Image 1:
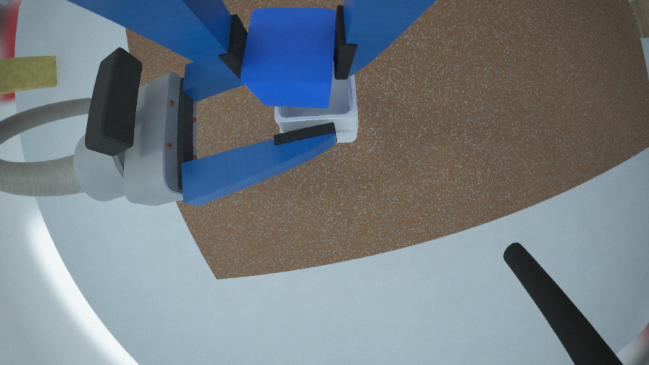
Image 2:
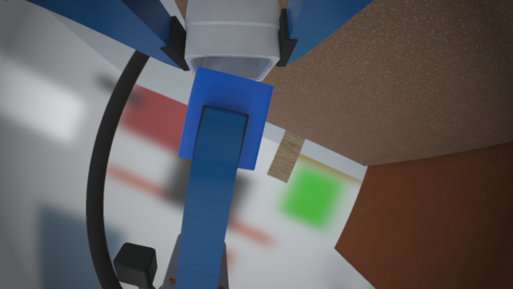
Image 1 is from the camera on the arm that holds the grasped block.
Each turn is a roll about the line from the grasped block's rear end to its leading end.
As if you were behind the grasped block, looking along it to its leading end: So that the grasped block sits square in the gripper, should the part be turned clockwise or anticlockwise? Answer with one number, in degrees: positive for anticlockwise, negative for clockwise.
6
